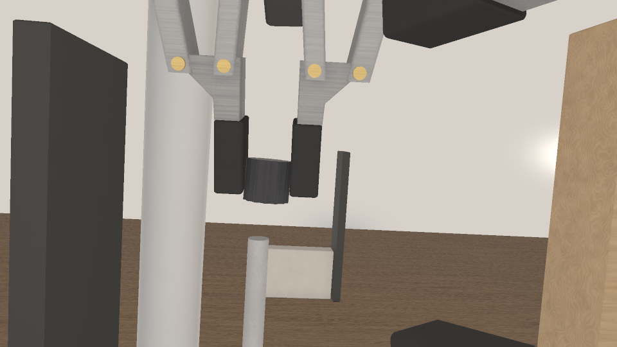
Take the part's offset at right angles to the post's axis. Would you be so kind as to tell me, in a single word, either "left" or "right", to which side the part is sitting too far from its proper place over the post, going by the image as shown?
right
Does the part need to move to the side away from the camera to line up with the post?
No
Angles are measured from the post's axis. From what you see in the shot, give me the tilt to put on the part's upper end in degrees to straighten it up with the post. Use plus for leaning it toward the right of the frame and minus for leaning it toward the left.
-2°
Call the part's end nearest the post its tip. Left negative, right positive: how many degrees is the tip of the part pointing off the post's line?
-2°
